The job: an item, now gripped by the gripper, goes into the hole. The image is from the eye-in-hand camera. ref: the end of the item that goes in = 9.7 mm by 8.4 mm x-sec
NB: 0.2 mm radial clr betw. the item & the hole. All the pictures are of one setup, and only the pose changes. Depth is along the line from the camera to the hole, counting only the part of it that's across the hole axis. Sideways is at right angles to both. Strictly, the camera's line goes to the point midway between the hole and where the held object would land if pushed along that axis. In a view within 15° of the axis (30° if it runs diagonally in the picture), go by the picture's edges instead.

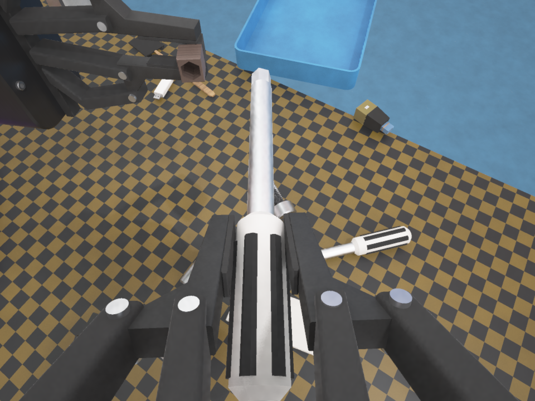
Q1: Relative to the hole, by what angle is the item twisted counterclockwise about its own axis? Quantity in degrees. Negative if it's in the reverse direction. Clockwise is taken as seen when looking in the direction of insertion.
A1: 14
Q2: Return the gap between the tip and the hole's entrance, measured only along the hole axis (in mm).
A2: 1.0 mm

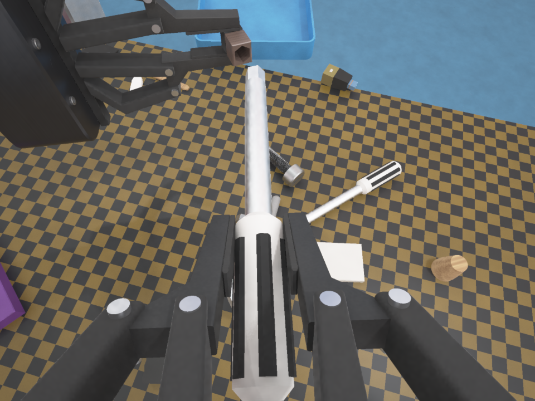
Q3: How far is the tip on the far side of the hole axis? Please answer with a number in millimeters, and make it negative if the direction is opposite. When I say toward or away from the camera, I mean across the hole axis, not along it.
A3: -9.1
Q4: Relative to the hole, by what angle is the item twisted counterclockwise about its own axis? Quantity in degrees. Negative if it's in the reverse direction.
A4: -18
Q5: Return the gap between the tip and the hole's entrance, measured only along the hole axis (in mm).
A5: 29.5 mm

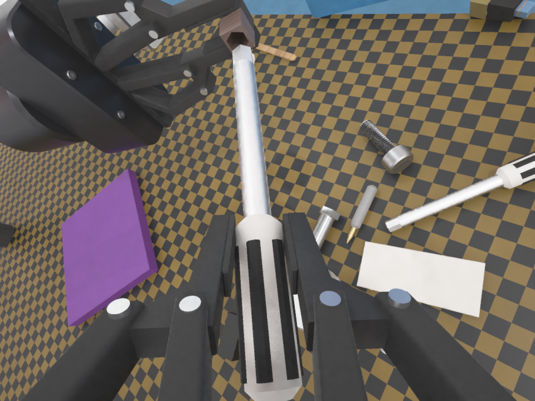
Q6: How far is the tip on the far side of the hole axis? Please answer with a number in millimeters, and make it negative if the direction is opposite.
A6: 3.2
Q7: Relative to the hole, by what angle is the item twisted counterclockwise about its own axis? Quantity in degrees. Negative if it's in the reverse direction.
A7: -18
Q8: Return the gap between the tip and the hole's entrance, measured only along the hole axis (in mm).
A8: 3.3 mm

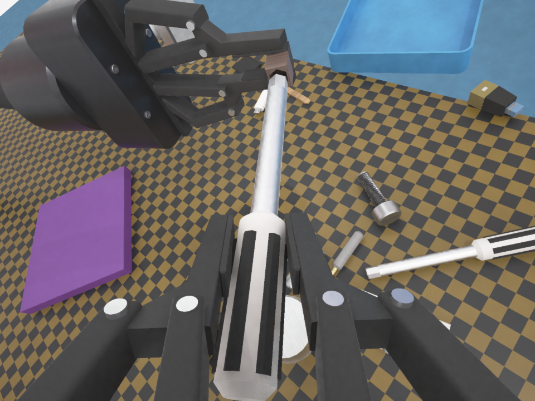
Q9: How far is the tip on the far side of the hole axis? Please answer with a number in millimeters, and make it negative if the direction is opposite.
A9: -0.1
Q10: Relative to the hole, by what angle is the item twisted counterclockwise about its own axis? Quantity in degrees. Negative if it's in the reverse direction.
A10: 0
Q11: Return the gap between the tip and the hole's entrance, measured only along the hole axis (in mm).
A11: 3.4 mm

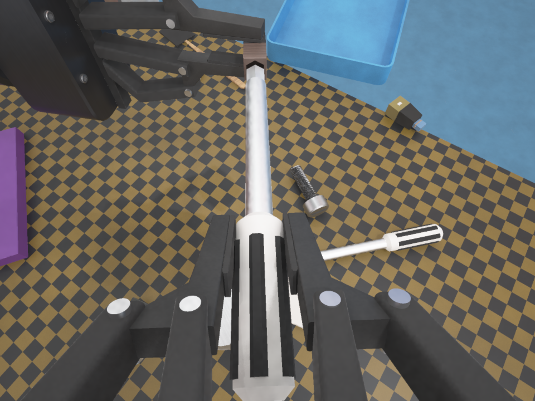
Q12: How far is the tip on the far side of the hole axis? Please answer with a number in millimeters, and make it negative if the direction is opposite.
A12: 0.0
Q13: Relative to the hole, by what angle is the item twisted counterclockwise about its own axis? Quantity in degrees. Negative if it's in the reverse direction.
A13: 0
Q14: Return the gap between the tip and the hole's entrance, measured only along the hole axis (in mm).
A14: 2.7 mm

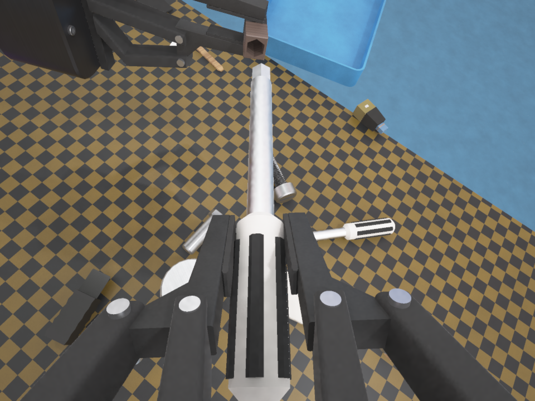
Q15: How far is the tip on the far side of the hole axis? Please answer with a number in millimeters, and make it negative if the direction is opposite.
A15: 0.5
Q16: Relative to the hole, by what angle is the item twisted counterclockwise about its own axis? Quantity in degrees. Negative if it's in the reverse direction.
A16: 10
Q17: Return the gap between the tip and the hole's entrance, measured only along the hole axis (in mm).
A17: 18.3 mm

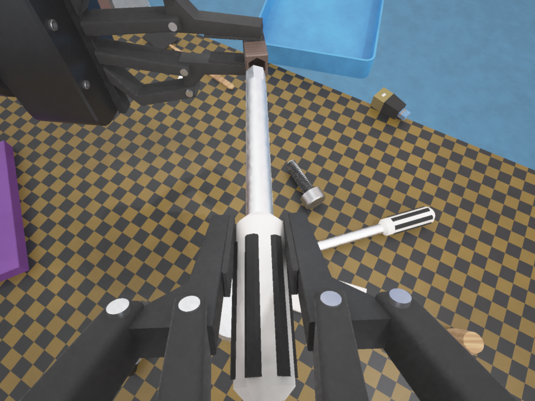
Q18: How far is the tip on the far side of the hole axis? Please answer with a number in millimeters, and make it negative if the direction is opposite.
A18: -4.1
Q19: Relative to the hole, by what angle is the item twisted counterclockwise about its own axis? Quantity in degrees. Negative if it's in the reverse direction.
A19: 13
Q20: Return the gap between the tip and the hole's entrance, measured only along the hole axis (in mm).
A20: 10.9 mm

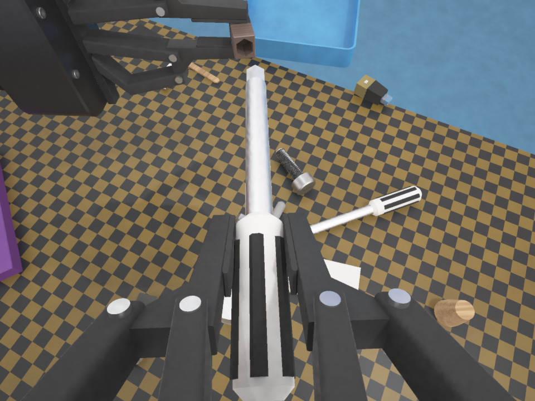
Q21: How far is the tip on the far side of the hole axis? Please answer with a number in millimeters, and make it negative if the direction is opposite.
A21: -1.1
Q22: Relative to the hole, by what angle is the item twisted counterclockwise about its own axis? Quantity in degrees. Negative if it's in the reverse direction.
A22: 0
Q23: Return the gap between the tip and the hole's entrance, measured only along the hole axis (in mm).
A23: 25.0 mm
